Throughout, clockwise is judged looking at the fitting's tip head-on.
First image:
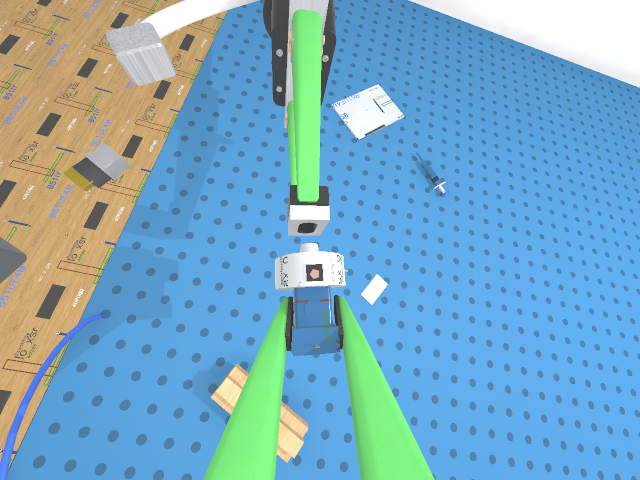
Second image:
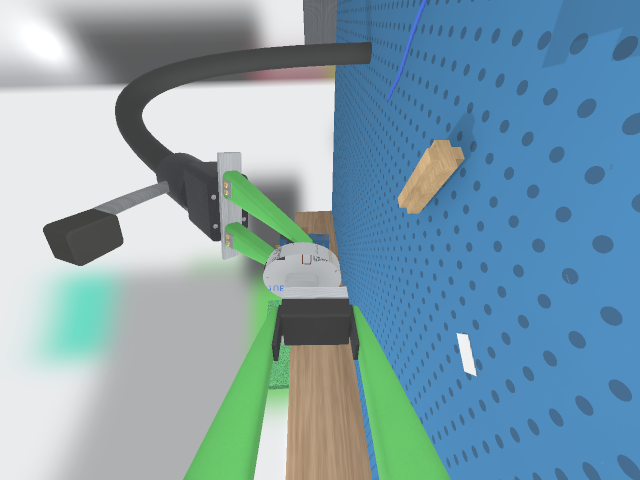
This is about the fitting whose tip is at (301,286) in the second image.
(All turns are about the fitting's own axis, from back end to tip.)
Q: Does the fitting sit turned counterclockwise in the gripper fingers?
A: yes
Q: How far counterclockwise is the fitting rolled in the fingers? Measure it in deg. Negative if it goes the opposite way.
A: 6
